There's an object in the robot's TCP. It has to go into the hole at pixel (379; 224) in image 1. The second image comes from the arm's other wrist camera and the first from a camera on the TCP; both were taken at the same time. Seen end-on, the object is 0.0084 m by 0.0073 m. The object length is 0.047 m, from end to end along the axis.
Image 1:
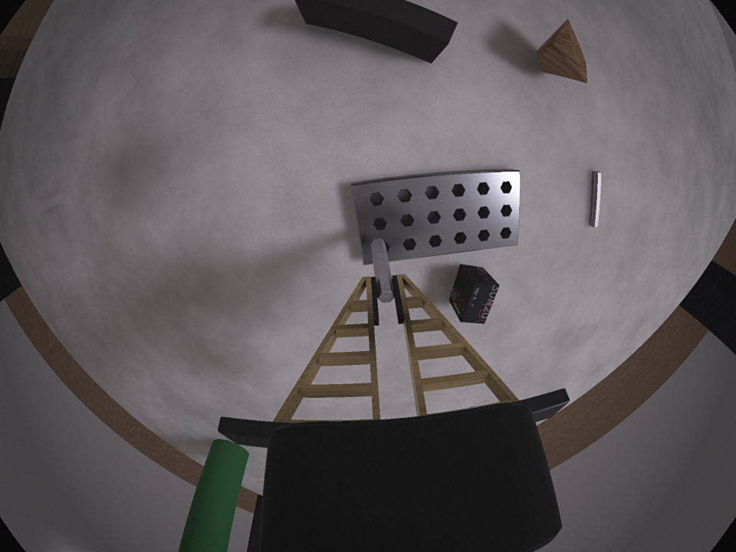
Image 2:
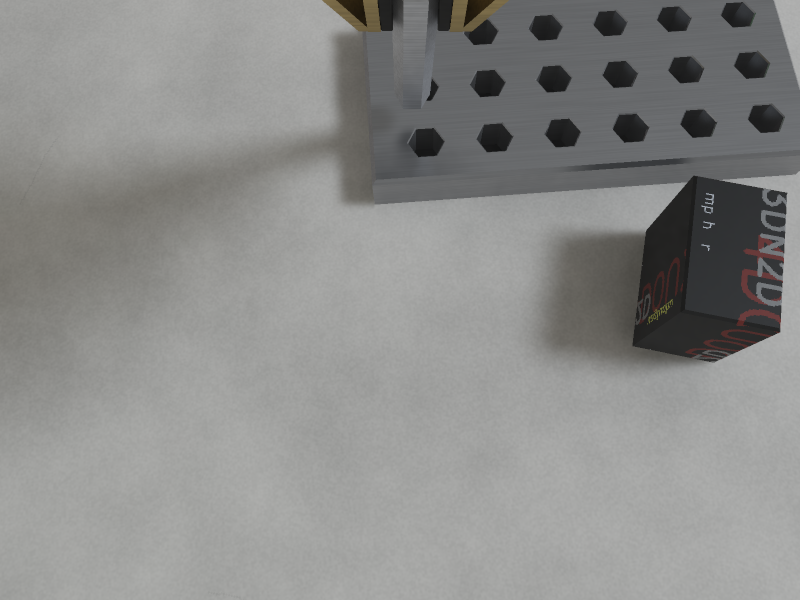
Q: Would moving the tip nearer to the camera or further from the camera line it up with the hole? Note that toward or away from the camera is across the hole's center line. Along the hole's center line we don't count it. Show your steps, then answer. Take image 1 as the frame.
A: Image 1: tip at (377, 243), hole at (379, 224)
Image 2: tip at (412, 94), hole at (420, 87)
Let g be the gap along the axis, d the offset away from image 1's camera, and s the offset to the right in image 1
s ≈ -3.5 mm
In image 1 it looks 10.7 mm out along the axis: 0.27 g + 0.96 d + 0.04 s = 10.7
In image 2 it looks -1.8 mm out along the axis: 0.58 g - 0.8 d + 0.13 s = -1.8
Solving: g = 9.6 mm, d = 8.6 mm
Answer: nearer
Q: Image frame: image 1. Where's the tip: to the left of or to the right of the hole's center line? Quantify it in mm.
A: left, 3.5 mm
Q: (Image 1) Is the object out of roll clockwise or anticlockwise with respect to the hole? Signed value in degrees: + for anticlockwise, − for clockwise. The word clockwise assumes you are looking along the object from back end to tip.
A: -5
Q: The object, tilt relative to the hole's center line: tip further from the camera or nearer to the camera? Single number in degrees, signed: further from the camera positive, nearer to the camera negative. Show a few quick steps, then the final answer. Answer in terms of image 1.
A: If it were straight, the object would be seen about 19° from end-on
It's seen about 32° from end-on
Its back end leans 32 - 19 = 13° further from the camera, so its tip points nearer to the camera
Answer: -13
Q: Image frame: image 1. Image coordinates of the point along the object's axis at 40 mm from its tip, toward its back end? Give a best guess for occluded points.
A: (384, 287)
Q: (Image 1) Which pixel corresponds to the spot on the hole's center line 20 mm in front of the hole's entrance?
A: (382, 233)
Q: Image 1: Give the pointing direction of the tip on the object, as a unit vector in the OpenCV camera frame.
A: [-0.05, -0.62, 0.79]
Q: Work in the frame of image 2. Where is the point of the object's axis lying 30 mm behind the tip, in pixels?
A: (414, 31)
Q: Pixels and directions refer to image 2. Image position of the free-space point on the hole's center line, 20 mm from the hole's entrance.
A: (421, 32)
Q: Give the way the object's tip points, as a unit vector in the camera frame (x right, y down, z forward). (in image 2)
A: [-0.01, 0.07, 1.00]
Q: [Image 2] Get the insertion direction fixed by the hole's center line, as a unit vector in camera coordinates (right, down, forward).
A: [0.01, 0.29, 0.96]
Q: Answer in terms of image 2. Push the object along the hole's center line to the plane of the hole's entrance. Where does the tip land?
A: (412, 118)
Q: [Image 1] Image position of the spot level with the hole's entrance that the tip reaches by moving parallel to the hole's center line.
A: (377, 238)
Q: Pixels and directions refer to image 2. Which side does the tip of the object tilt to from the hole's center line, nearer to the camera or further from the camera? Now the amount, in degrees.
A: further, 12 degrees
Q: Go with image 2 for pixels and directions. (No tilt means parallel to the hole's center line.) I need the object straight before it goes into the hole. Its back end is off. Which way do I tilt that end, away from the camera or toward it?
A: Away from the camera.
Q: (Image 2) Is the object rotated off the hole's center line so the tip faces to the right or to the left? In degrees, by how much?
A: left, 1 degree
